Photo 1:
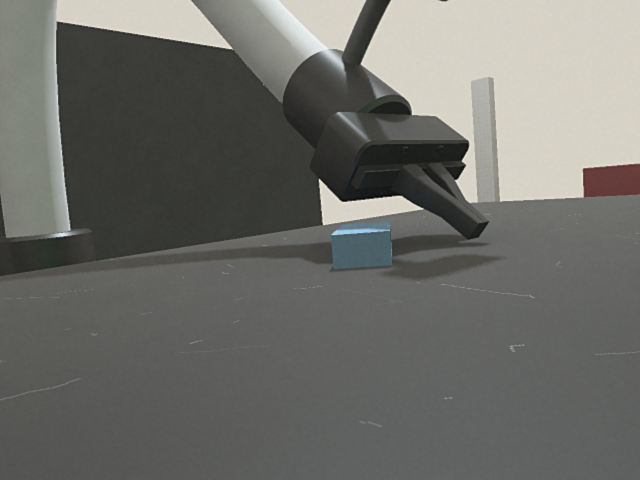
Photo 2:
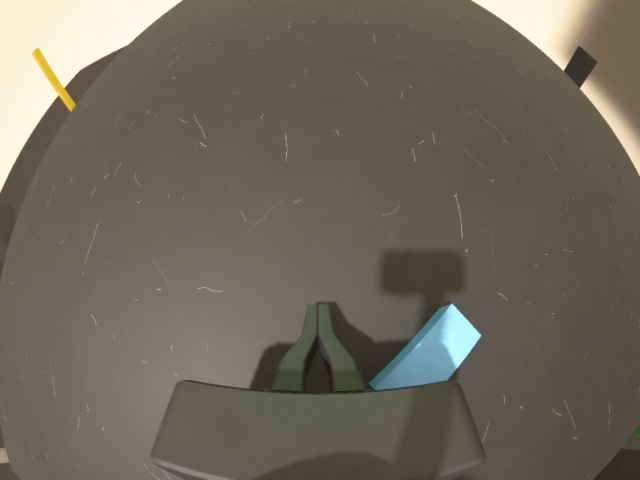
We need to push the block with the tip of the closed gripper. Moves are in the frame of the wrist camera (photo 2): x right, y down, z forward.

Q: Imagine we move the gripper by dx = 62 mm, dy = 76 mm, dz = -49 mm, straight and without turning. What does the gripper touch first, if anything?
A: The block
